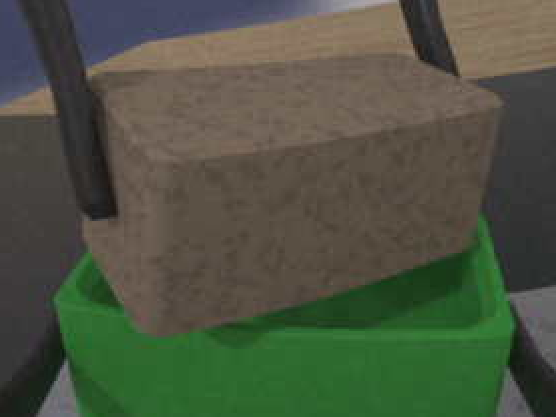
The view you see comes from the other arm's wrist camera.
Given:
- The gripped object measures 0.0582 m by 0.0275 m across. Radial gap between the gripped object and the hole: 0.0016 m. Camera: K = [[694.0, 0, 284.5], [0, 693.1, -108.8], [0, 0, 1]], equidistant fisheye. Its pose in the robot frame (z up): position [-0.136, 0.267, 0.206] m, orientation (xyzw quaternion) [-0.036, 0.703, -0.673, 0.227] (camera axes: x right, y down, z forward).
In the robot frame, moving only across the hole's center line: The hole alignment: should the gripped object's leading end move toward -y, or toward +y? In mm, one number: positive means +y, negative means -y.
-5
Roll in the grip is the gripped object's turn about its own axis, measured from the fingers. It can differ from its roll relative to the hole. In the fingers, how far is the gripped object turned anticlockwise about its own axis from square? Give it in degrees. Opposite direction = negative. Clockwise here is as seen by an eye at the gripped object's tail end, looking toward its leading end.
-3
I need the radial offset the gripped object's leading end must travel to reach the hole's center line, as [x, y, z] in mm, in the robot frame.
[1.1, -4.6, 0.1]
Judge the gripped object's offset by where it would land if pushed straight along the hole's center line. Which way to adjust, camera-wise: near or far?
Far.
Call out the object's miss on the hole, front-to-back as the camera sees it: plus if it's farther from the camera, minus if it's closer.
-5 mm
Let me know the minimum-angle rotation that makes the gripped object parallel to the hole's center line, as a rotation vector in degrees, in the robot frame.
[-2, 7, 0]
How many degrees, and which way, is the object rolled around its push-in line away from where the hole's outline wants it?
38° counterclockwise.
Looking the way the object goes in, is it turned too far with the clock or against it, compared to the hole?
Against it
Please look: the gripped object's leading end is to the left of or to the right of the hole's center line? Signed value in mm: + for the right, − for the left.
-1
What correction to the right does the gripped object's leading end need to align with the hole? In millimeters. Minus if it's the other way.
1
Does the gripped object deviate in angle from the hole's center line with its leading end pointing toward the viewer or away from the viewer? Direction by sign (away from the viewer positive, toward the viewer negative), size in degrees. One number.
1
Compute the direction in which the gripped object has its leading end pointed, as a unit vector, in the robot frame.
[0.38, 0.07, -0.92]
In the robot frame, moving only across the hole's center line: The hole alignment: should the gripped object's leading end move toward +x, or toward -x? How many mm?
+x, 1 mm
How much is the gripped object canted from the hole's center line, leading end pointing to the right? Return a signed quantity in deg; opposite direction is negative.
-7
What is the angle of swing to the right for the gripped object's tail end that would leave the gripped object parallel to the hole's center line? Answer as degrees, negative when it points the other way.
-7
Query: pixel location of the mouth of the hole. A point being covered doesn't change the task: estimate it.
(289, 262)
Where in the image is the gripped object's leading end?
(285, 249)
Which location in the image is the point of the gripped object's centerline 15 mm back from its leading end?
(297, 167)
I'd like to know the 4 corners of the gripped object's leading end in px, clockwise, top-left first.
(84, 234), (375, 183), (470, 247), (146, 340)
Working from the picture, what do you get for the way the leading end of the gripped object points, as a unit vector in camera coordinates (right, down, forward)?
[-0.12, 0.99, 0.07]
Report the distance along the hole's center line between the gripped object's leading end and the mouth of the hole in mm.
6 mm
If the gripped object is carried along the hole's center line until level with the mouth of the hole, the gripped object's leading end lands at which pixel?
(285, 278)
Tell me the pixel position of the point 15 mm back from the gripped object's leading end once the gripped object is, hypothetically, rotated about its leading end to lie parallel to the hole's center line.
(285, 166)
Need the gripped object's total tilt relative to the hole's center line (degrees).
7°
